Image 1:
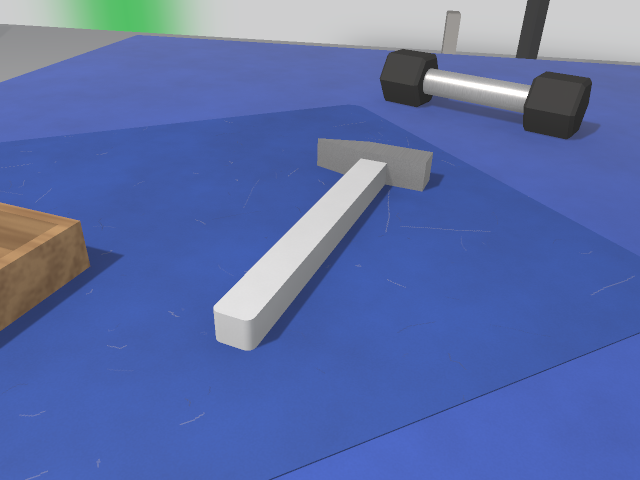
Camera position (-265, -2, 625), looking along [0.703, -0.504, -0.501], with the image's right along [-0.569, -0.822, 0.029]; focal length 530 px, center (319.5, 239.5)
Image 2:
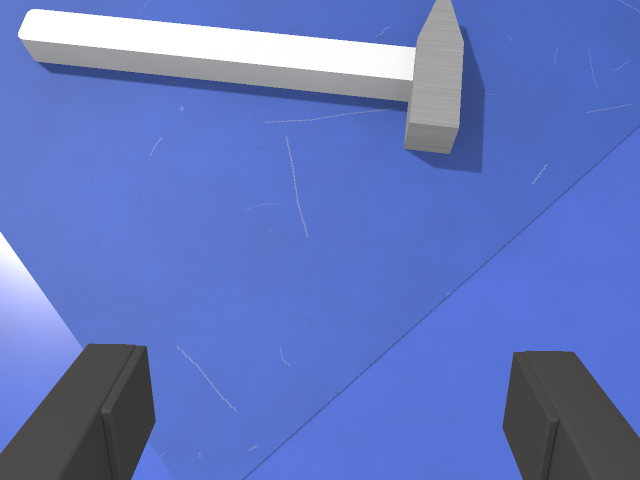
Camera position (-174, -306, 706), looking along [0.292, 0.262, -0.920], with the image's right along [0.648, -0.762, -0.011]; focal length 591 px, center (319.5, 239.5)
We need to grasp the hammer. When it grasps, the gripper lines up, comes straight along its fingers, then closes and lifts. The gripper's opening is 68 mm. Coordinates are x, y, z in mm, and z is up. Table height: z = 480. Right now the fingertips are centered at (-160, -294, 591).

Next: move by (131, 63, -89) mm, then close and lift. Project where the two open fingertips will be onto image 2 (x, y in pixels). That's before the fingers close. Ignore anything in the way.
(333, 81) and (494, 83)

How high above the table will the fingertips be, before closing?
22 mm

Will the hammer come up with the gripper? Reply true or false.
true
